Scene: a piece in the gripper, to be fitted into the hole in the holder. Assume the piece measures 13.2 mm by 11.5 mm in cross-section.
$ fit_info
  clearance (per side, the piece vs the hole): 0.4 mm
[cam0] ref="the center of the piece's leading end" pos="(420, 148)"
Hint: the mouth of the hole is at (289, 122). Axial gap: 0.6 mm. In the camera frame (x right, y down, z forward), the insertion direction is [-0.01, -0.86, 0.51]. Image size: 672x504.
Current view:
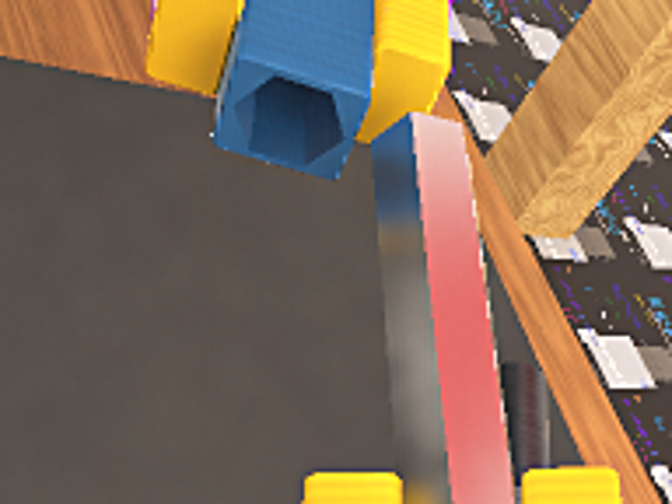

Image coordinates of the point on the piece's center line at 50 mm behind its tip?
(457, 482)
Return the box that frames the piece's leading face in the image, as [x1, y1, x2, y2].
[378, 113, 462, 181]
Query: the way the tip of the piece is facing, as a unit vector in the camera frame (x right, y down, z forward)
[-0.09, -0.86, 0.51]
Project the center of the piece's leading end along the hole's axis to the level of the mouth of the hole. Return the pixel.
(420, 145)
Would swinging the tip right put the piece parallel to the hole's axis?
Yes
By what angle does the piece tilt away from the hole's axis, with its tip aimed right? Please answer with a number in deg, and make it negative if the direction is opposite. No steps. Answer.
-4
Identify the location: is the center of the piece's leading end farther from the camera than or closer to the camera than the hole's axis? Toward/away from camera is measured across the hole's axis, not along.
Farther
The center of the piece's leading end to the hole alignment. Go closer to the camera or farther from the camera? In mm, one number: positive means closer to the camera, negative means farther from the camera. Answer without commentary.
+2.0
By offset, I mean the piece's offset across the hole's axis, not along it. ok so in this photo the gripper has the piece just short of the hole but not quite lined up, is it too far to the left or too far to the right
too far to the right
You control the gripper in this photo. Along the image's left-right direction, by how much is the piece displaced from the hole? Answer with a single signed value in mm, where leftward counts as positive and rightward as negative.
-16.3 mm
